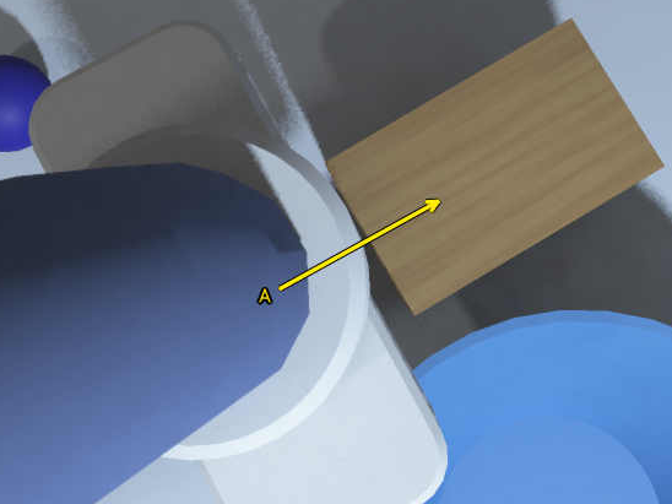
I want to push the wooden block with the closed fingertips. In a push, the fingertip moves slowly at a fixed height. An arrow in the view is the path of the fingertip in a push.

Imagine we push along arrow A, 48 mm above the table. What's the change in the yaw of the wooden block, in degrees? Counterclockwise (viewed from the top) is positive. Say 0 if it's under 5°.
0
